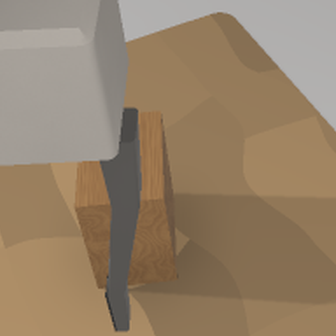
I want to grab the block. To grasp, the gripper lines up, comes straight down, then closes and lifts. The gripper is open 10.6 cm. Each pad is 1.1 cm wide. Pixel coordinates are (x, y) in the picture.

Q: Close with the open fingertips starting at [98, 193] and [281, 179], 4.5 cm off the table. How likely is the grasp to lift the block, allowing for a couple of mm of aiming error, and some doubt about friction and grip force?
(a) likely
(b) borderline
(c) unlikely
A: c
